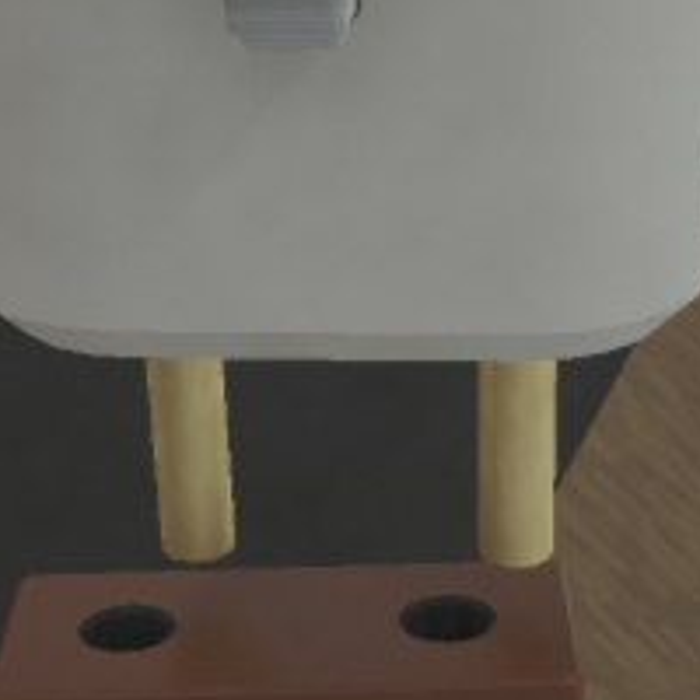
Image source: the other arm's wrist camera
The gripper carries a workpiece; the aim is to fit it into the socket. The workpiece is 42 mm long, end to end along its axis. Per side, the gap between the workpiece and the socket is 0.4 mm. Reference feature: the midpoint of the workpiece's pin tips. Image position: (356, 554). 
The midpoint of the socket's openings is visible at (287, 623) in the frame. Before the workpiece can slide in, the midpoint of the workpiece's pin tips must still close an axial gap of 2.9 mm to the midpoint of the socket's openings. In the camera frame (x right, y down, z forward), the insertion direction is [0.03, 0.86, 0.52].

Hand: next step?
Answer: Turn the workpiece 5.8° counterclockwise, as seen from its back end. Shift the workpiece 4.3 mm left and 2.8 mm closer to the camera. Then push it straight in.
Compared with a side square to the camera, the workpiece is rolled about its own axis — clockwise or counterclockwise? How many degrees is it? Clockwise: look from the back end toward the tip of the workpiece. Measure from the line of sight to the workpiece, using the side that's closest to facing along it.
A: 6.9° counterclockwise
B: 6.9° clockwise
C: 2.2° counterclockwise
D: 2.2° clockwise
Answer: B
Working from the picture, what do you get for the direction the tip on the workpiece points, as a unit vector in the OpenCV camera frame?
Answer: [0.02, 0.86, 0.52]
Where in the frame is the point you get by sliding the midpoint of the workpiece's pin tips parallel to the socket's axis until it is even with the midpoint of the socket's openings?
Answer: (357, 597)
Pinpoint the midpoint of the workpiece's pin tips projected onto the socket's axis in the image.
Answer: (284, 579)
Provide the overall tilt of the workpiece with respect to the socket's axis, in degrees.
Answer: 0.2°
